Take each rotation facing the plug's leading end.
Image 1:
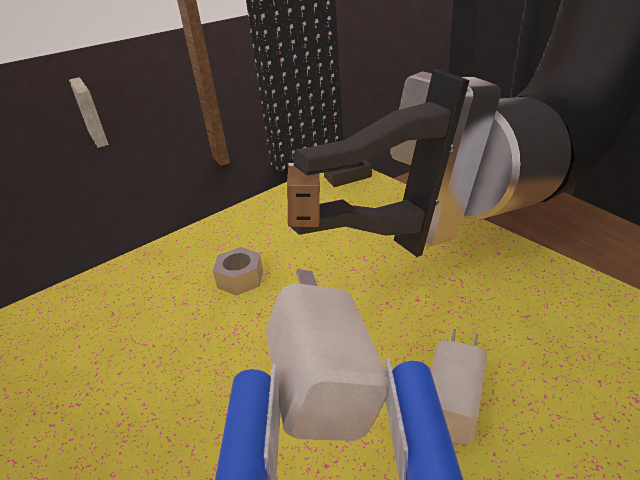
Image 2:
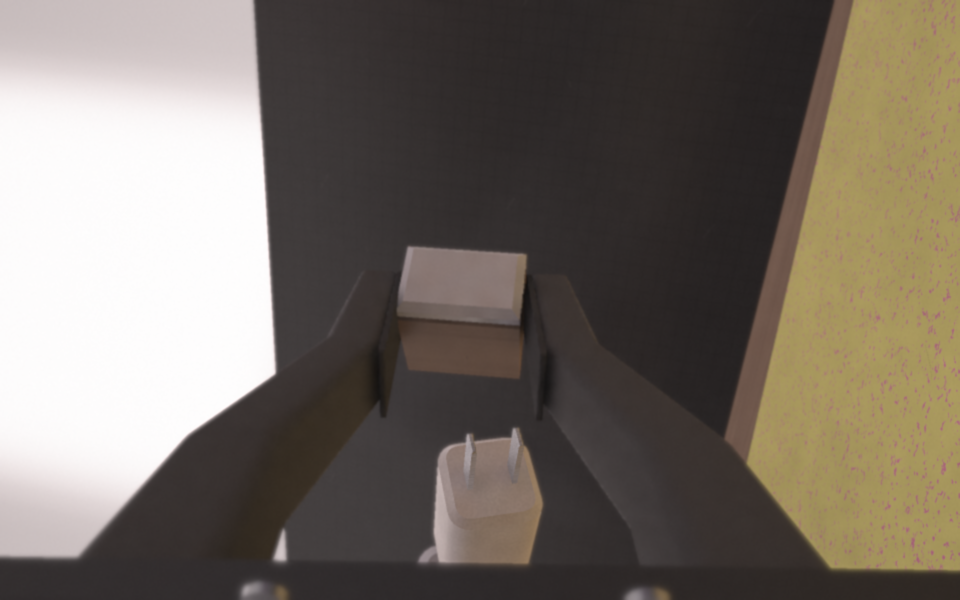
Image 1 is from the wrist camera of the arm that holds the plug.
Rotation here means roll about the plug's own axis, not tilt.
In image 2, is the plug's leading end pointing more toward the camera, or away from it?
toward

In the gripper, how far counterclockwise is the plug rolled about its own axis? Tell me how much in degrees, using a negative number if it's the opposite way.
21
